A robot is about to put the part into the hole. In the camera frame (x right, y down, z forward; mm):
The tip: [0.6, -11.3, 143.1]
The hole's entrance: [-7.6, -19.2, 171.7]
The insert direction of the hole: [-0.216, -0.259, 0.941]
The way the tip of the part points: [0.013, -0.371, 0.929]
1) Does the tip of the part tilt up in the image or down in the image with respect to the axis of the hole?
up

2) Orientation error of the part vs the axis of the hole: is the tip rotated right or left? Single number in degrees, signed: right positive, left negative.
13

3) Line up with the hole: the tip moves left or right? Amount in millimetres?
left, 1.5 mm
